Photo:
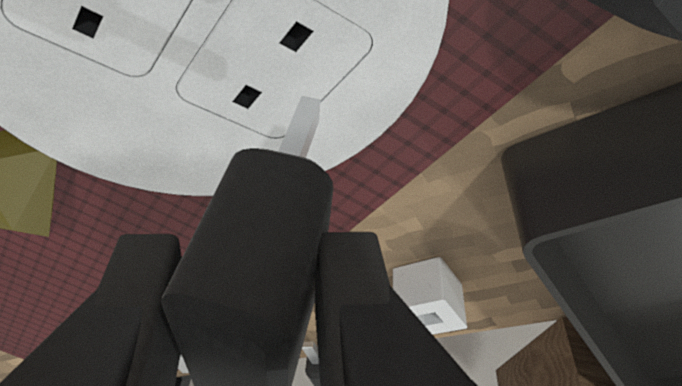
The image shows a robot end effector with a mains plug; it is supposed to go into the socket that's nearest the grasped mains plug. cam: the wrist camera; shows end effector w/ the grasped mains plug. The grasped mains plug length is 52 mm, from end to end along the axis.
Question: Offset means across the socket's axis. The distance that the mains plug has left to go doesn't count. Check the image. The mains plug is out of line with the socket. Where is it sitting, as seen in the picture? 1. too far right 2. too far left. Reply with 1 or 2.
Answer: 1
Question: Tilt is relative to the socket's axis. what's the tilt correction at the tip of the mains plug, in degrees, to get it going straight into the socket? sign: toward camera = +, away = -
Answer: +2°
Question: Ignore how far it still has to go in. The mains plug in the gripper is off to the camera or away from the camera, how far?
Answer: Away from the camera, 6 mm.
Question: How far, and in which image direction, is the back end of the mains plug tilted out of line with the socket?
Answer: 17° to the left
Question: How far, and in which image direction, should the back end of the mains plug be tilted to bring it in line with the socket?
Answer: 17° to the right
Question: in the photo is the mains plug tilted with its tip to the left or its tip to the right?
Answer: right
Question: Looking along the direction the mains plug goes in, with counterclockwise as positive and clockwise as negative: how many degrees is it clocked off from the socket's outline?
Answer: 34°
